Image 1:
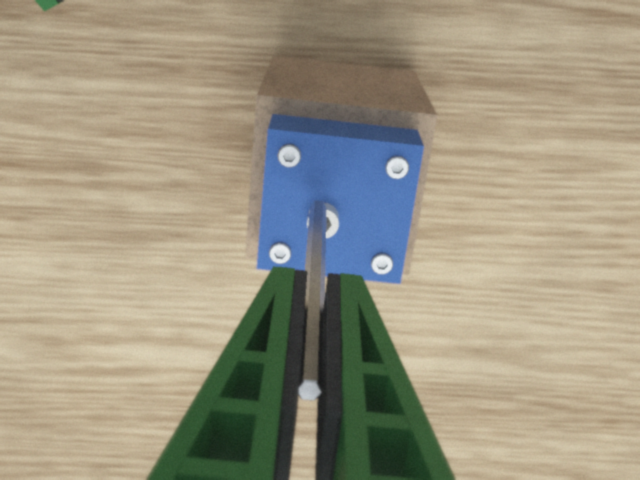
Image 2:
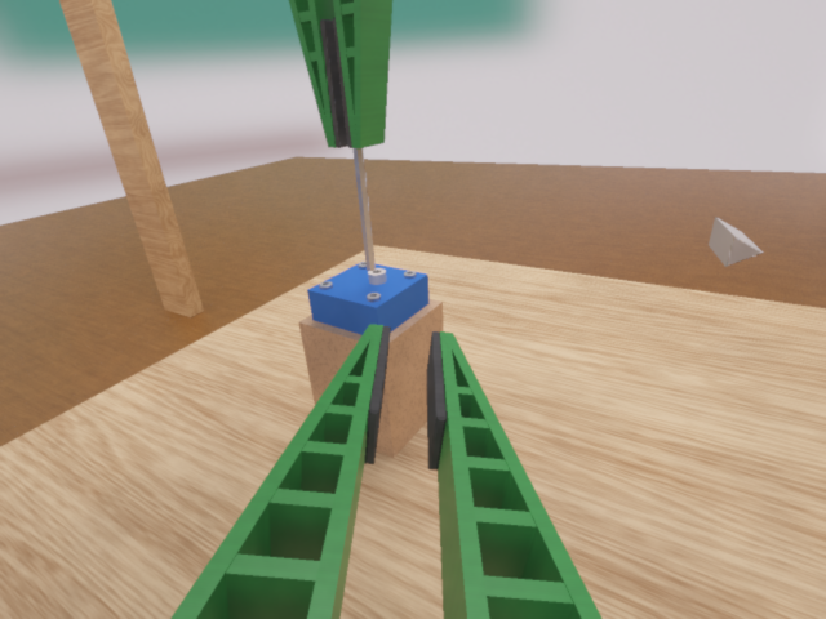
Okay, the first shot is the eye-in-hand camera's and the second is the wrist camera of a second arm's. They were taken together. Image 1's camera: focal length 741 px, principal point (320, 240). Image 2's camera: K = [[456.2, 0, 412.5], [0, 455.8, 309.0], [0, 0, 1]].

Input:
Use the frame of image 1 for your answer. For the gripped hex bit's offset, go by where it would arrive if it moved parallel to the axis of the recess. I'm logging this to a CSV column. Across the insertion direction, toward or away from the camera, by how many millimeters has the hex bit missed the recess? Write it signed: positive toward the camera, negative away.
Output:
5
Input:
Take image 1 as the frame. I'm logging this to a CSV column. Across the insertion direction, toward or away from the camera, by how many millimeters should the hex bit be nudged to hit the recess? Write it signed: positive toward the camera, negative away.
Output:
-5
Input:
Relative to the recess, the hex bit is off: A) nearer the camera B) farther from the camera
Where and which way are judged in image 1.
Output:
A
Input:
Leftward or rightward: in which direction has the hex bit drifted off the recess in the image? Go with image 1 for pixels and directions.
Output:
Leftward
